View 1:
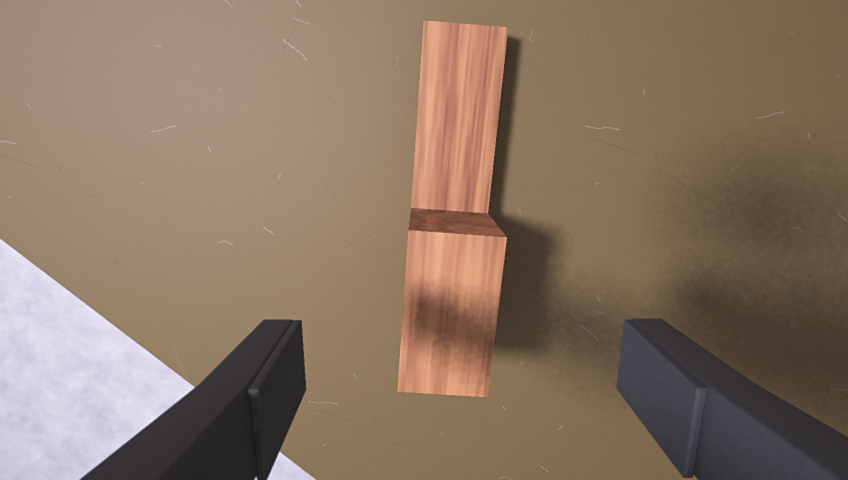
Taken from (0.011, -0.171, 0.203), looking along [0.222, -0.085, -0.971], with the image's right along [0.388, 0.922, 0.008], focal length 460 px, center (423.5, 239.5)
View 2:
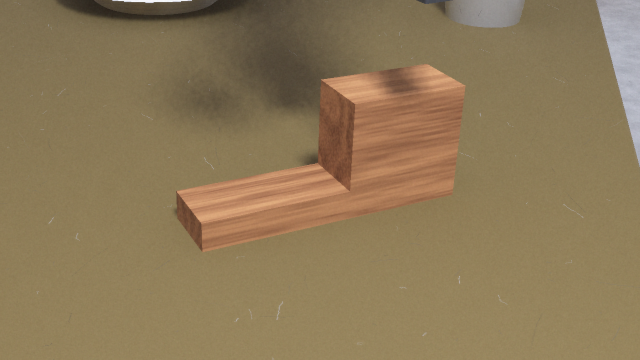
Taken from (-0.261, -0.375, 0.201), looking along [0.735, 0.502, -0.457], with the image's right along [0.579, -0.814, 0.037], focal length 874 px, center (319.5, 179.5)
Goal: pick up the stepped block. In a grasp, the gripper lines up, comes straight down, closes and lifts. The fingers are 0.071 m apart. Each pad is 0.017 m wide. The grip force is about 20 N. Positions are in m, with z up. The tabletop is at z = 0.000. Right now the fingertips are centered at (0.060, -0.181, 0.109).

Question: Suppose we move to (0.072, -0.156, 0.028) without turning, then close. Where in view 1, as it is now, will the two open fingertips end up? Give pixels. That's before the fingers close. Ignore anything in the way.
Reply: (424, 258) and (603, 258)

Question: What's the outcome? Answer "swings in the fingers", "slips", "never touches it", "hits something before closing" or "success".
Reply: hits something before closing
